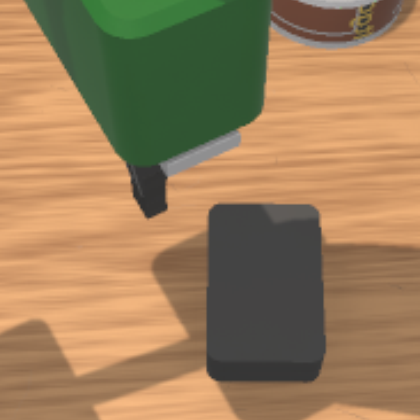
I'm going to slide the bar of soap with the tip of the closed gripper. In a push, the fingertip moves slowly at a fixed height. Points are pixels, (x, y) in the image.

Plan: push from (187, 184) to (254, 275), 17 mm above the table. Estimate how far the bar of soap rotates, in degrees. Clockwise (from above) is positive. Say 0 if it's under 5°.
0
